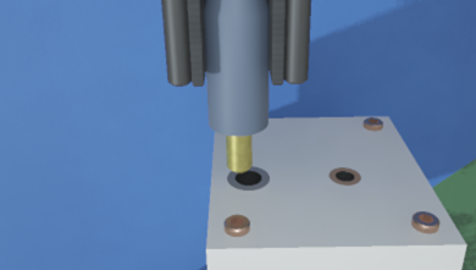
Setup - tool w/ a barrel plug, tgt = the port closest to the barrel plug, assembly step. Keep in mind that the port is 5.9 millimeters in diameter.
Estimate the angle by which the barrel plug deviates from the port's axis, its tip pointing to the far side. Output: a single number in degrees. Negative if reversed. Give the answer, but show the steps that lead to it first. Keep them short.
If it were straight, the barrel plug would be seen about 57° from end-on
It's seen about 57° from end-on
Its back end leans 57 - 57 = 0°
Final answer: 0
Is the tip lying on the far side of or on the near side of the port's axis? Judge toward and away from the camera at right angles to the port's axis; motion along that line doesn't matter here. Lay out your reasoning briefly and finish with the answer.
Tip at (239, 167), port at (248, 178)
Gap along the axis ≈ 3.4 mm
Pushed straight in, it lands at (239, 181)
Its miss has a component of 3.1 px to the near side
Scale that way ≈ 2.65 px/mm
Offset = 3.1 / 2.65 = 1.2 mm
Final answer: Near side
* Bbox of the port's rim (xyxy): [235, 170, 261, 185]
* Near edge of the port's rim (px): (248, 185)
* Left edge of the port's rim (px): (234, 178)
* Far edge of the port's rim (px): (248, 170)
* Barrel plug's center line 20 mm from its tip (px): (237, 80)
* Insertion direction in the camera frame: [0.02, 0.91, 0.42]
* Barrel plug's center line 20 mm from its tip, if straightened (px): (237, 81)
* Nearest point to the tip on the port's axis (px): (248, 164)
